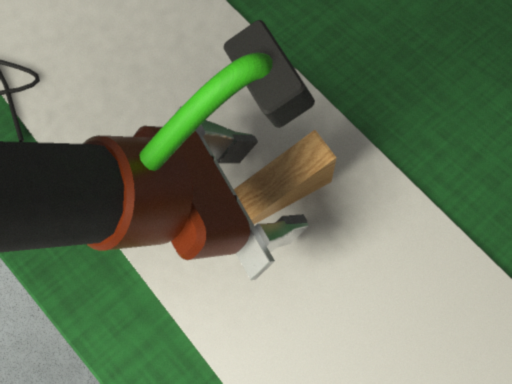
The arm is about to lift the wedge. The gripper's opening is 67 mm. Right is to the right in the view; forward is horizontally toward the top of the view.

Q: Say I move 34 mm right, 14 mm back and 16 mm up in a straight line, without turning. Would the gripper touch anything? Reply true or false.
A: true
